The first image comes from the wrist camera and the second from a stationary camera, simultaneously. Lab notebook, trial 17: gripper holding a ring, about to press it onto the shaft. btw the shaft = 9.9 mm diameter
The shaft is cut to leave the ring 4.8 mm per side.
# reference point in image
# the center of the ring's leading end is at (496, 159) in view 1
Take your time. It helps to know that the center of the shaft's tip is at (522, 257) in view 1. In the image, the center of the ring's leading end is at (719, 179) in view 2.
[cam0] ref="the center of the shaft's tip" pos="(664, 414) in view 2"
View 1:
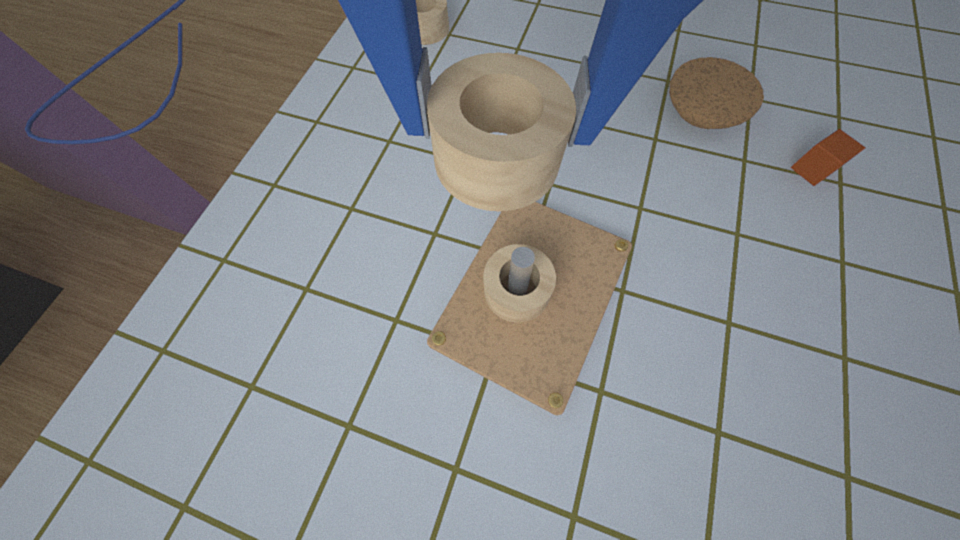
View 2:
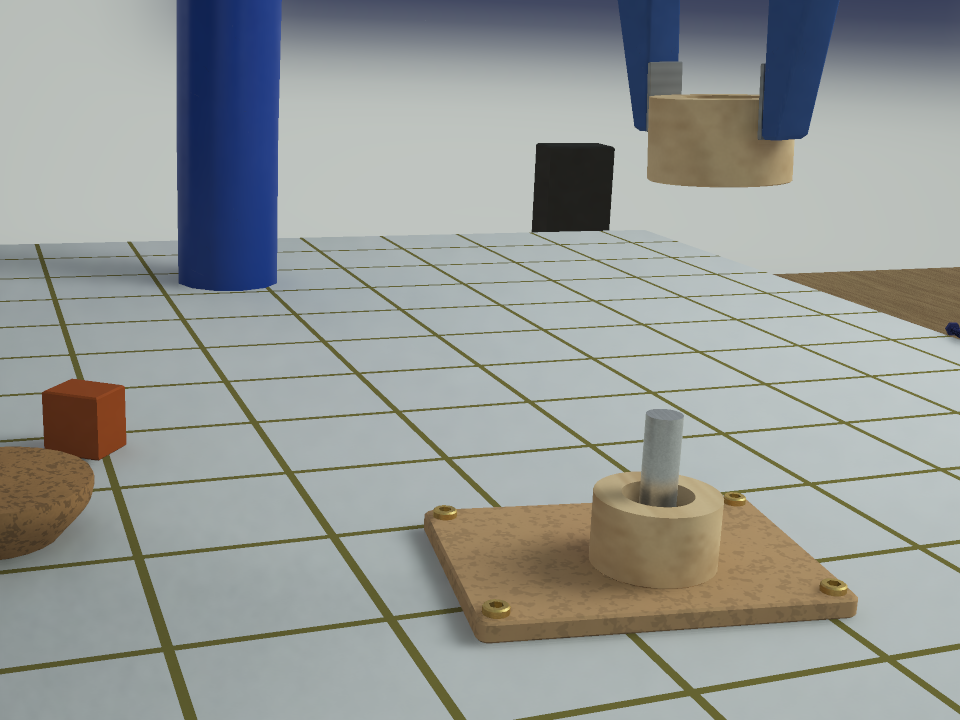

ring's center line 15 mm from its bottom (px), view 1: (500, 117)
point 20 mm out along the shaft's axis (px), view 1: (526, 234)
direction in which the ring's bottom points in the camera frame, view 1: [-0.02, 0.42, 0.91]
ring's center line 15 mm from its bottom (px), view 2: (721, 116)
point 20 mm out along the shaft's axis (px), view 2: (671, 339)
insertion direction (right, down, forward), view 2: [-0.04, 0.96, 0.26]
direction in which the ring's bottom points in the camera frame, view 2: [0.00, 0.97, 0.24]
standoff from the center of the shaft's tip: 62 mm
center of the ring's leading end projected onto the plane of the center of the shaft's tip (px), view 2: (696, 427)
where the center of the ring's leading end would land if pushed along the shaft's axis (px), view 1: (495, 254)

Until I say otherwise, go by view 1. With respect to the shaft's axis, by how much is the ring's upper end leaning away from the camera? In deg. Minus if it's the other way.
+2

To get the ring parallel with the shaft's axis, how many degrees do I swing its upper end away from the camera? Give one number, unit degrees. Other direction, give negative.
-2

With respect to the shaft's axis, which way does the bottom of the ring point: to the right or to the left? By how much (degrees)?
left, 3 degrees
